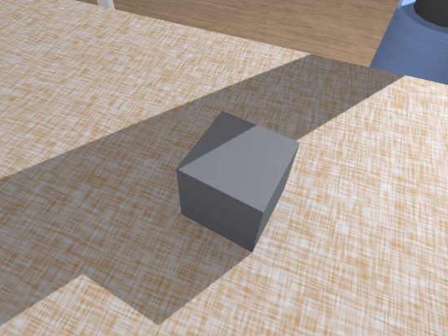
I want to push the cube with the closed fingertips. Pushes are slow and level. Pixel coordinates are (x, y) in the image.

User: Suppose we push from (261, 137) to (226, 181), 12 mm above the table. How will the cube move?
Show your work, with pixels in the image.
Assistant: In the image, it goes mostly down.
The center of mass is at (236, 180). Projected to the push's height, it's at (235, 191).
The push's line passes left of the center of mass.
Pushing down, left of the center of mass, turns it counterclockwise.
Answer: It slides, and turns counterclockwise by about 40° (seen from above).
